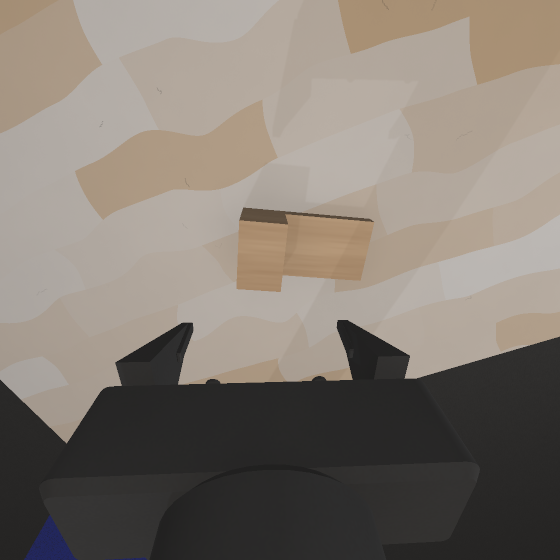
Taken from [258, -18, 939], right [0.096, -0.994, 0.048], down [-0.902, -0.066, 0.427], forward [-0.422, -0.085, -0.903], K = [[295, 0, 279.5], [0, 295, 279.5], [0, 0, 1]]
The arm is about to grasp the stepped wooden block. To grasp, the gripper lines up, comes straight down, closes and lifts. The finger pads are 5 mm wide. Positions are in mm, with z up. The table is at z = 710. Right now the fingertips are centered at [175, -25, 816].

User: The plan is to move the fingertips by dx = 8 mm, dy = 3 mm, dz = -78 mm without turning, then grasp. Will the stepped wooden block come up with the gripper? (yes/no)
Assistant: yes

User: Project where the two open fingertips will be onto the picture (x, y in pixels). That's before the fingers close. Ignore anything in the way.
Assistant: [212, 254] and [310, 254]

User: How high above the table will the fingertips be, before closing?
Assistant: 29 mm

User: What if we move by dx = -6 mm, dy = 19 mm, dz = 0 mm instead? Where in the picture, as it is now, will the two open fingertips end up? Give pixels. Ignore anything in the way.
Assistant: [154, 334] and [298, 331]

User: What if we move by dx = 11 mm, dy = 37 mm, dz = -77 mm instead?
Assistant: [163, 247] and [265, 246]
